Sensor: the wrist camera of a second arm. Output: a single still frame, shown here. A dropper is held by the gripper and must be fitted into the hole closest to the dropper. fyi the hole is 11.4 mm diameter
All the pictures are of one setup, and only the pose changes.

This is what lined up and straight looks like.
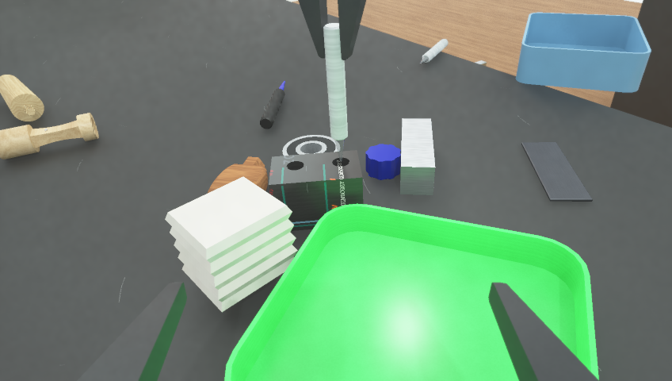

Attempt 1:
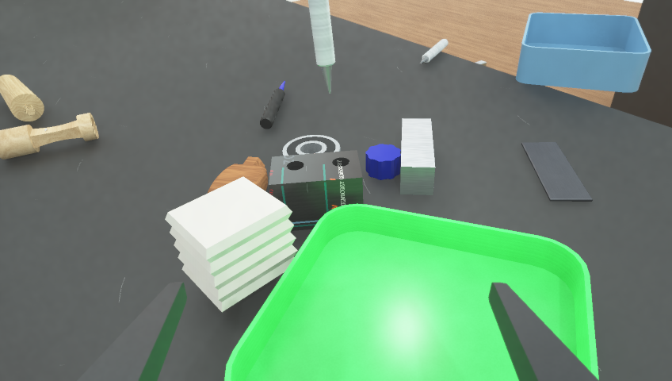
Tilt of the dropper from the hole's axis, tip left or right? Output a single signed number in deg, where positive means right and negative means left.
3
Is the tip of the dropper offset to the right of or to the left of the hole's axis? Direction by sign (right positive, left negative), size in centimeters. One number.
-0.4
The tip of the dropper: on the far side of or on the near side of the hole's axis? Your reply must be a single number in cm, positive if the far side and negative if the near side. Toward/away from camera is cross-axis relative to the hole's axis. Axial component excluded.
-0.3
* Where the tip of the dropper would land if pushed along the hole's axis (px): (334, 164)

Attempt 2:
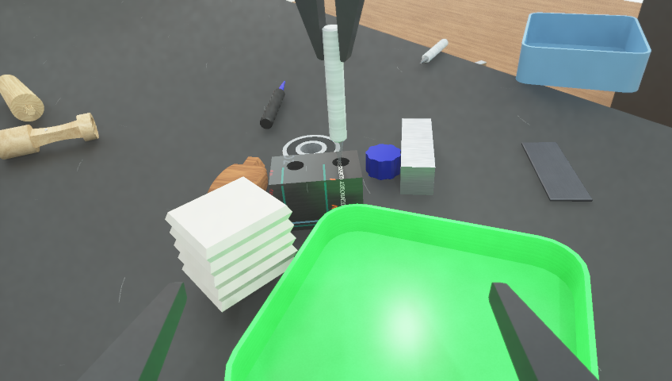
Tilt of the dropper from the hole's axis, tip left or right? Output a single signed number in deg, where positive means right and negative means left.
0
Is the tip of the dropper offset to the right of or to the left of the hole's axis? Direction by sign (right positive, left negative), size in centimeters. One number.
-0.1
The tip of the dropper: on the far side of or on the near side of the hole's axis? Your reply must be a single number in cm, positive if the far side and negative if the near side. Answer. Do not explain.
-0.1
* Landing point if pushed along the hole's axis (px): (339, 163)

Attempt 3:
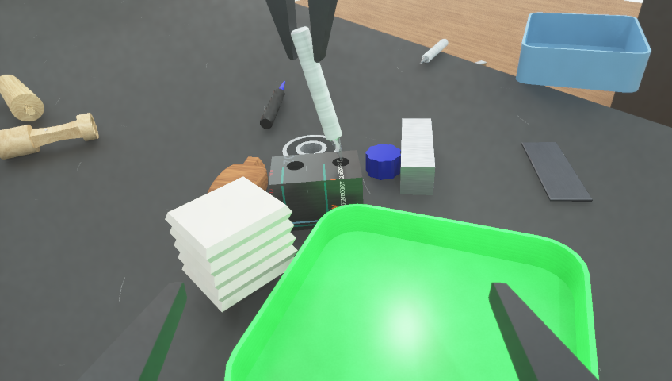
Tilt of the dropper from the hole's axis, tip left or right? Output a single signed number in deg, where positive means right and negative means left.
14
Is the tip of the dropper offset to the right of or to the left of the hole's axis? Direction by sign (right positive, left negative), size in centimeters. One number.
0.1
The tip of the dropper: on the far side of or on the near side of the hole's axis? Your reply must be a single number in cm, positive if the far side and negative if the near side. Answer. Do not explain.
0.0
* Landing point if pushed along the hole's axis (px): (342, 161)

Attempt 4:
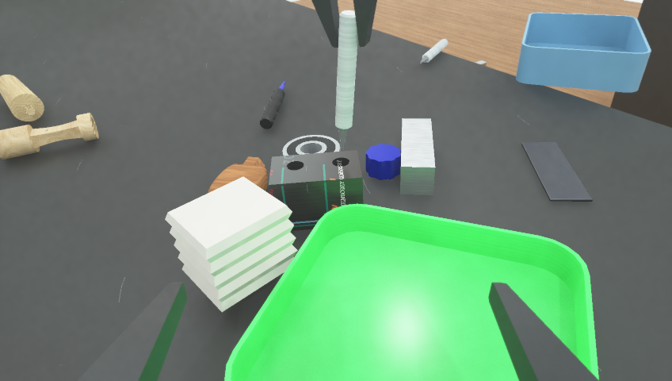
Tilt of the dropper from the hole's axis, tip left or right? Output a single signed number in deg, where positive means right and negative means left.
-5
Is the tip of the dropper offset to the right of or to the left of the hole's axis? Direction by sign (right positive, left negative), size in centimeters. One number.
0.1
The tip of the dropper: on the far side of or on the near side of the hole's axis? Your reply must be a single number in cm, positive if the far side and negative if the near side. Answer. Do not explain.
0.3
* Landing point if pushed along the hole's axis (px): (342, 159)

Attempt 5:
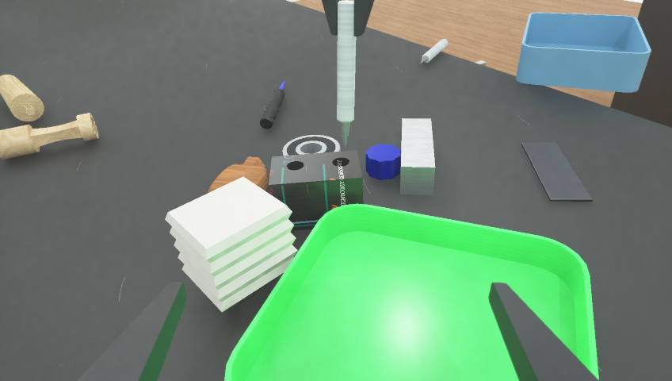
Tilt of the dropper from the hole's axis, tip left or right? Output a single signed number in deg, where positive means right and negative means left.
-4
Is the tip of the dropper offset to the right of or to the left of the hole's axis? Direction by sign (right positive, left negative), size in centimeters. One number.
0.3
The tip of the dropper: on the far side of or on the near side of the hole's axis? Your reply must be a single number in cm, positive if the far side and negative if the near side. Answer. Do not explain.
0.0
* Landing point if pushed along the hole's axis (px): (345, 161)

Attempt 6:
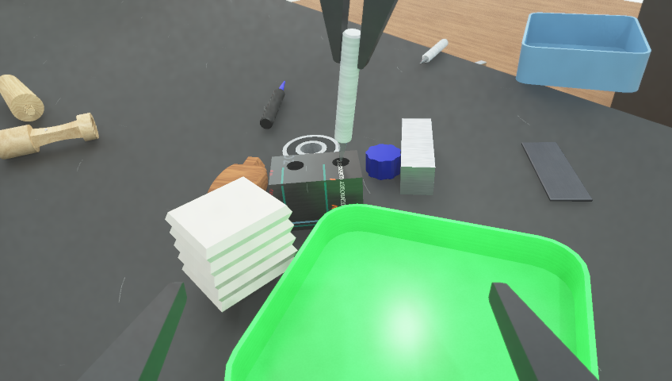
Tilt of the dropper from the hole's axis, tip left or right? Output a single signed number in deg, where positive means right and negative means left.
-7
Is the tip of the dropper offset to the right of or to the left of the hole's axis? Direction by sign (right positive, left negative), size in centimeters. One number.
0.0
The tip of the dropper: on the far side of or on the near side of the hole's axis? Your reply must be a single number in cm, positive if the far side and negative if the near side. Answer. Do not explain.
-0.1
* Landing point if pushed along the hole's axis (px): (340, 163)

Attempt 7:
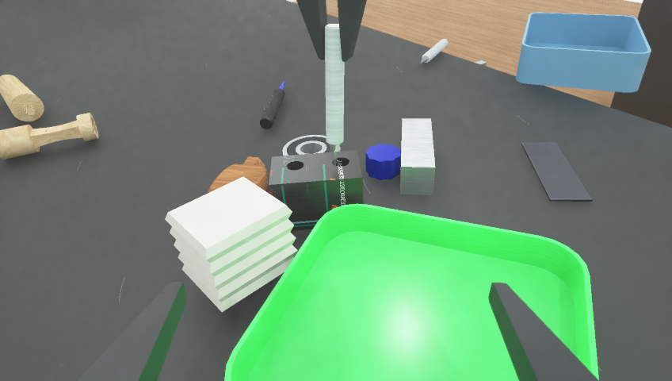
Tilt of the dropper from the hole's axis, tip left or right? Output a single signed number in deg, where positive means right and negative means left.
-3
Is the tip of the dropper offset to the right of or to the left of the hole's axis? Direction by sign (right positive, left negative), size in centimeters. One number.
-0.4
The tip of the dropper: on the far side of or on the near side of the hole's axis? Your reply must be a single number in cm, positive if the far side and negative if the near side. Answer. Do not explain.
-0.9
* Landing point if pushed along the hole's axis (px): (334, 169)
